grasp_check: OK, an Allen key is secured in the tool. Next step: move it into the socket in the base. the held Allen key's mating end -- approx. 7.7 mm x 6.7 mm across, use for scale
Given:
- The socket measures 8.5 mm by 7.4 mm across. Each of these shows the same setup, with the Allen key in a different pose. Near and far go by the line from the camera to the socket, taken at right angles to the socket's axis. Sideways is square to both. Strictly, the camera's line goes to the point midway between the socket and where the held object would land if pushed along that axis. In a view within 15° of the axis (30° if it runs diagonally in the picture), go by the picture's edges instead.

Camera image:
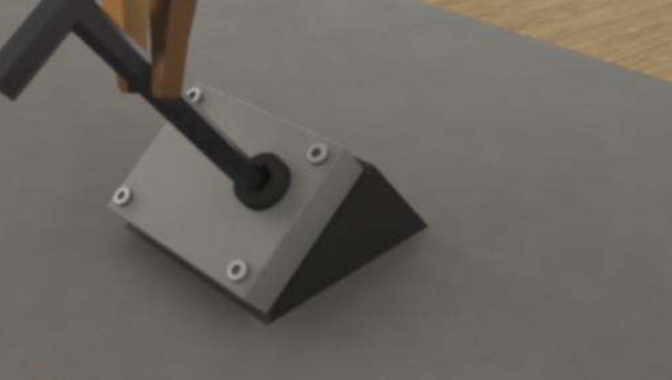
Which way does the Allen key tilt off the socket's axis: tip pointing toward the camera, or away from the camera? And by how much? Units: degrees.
Toward, 6°

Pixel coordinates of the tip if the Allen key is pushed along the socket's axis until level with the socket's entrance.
(254, 182)

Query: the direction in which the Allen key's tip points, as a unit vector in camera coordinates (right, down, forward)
[0.44, 0.42, 0.79]

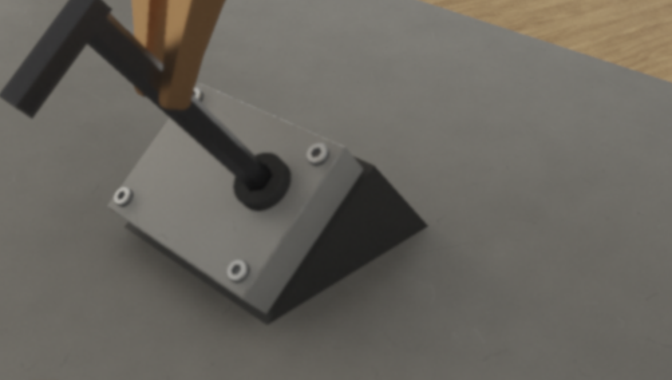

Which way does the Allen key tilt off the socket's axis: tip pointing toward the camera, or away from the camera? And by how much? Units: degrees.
0°

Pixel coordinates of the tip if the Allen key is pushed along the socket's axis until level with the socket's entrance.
(257, 177)

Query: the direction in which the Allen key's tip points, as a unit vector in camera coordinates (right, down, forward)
[0.40, 0.35, 0.85]
